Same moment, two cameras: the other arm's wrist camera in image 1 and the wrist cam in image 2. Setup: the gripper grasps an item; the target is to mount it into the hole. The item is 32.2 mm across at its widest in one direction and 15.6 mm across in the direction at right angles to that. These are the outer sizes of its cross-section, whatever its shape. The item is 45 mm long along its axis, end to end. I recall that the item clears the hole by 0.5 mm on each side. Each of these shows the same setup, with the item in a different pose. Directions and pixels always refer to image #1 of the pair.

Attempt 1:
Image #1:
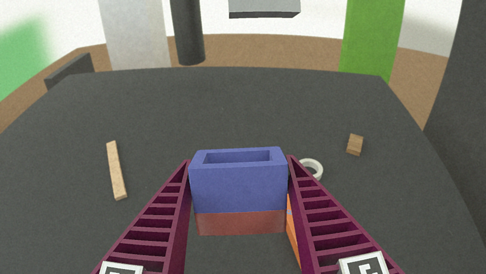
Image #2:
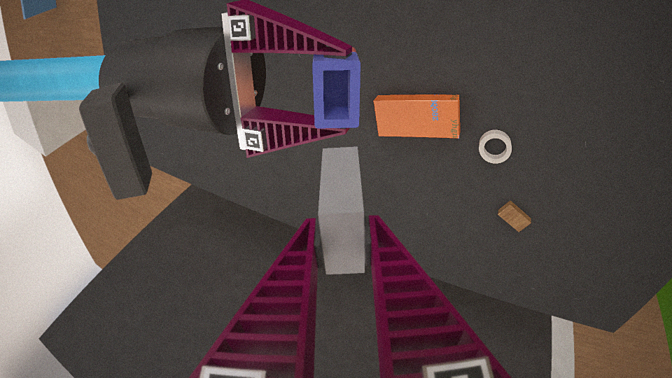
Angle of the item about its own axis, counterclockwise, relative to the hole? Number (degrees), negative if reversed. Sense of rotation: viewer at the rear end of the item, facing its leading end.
3
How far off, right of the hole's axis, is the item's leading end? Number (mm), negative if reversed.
15.2
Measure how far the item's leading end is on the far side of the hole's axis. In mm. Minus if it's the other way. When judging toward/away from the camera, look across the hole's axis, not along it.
0.8
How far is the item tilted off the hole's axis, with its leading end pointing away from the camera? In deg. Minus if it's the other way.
2
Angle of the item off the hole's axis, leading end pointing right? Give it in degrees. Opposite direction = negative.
0
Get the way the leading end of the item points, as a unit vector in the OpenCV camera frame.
[0.05, 0.96, 0.27]

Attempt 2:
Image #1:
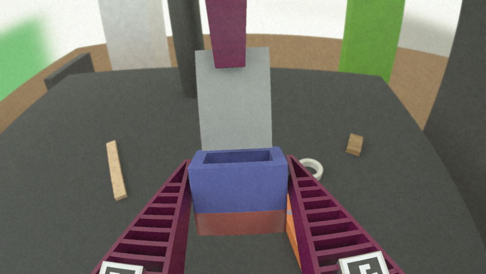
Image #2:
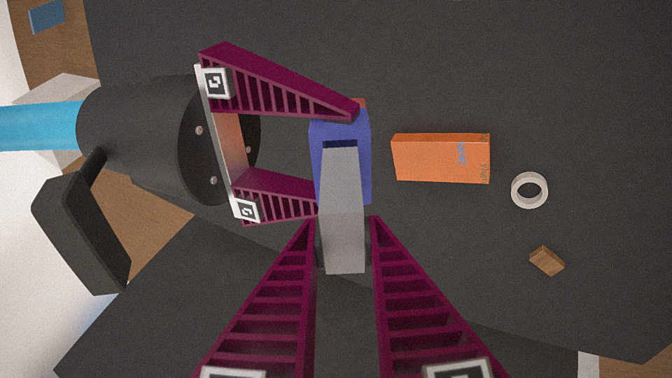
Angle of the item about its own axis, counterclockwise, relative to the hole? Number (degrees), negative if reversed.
0
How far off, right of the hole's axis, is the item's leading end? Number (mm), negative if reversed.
0.0
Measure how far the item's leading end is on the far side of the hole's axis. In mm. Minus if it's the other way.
0.0
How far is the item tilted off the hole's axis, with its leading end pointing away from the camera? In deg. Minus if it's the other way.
0
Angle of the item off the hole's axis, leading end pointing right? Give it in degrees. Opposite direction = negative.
0
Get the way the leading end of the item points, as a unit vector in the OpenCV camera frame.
[0.05, 0.97, 0.24]

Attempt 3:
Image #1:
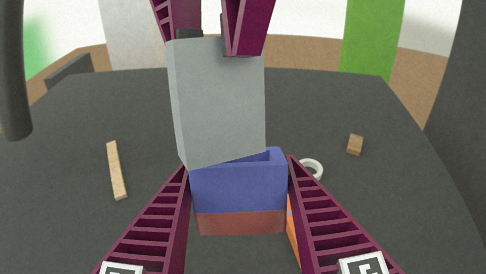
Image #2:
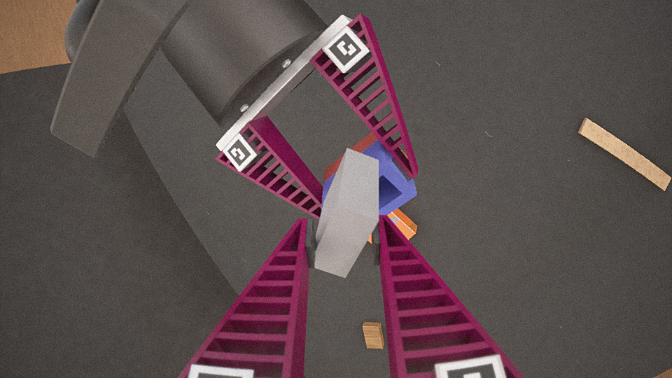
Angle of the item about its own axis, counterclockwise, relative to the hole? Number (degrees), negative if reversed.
26
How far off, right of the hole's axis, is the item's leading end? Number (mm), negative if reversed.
-7.3
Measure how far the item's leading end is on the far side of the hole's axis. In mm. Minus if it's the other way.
-20.8
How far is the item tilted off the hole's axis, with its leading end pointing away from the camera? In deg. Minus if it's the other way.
7
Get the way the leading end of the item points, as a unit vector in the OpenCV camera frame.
[0.04, 0.94, 0.35]
